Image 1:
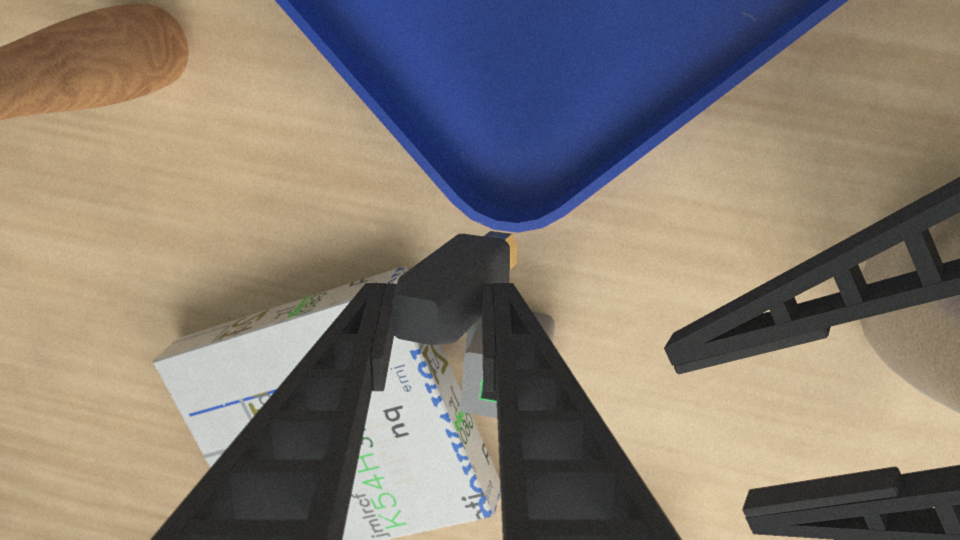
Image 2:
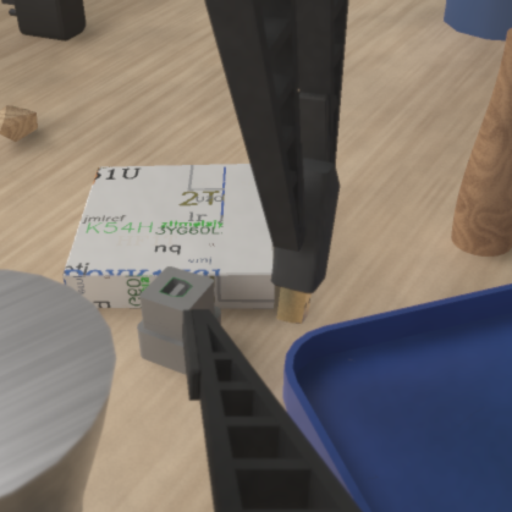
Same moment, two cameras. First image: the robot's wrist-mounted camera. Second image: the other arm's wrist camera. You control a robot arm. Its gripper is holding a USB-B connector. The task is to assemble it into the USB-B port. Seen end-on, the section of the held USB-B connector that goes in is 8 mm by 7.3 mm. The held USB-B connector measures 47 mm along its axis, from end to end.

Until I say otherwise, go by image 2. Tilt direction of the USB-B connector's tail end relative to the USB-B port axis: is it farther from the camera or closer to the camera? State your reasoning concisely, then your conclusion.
If it were straight, the USB-B connector would be seen about 50° from end-on
It's seen about 61° from end-on
Its tail end leans 61 - 50 = 11° farther from the camera, so its tip points closer to the camera
So: Farther

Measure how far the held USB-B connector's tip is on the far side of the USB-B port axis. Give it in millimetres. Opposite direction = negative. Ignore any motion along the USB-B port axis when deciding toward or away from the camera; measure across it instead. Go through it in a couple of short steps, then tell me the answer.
Image 2: tip at (293, 316), USB-B port at (176, 287)
Image 1: tip at (501, 246), USB-B port at (497, 388)
Let g be the gap along the axis, d the offset away from image 2's camera, and s the offset to the right in image 2
s ≈ 35.1 mm
In image 2 it looks -11.1 mm out along the axis: 0.79 g + 0.61 d - 0.06 s = -11.1
In image 1 it looks -9.9 mm across the axis (right is positive): -0.77 d - 0.64 s = -9.9
Solving: g = 1.2 mm, d = -16.3 mm
So: -16.3
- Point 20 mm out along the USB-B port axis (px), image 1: (483, 429)
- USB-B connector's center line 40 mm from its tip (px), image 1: (429, 307)
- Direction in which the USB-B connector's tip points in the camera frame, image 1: [0.38, -0.32, 0.87]
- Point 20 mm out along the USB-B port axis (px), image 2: (172, 235)
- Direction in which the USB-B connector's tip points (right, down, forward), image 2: [-0.03, 0.88, 0.48]
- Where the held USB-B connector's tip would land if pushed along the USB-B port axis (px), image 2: (292, 319)
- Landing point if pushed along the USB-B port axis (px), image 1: (501, 245)

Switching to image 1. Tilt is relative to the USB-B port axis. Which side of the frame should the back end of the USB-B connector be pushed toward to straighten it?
Right

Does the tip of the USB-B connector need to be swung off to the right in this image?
No.

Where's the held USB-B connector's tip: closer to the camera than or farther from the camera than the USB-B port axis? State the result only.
Closer

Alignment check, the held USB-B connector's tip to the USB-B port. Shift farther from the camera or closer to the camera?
Farther
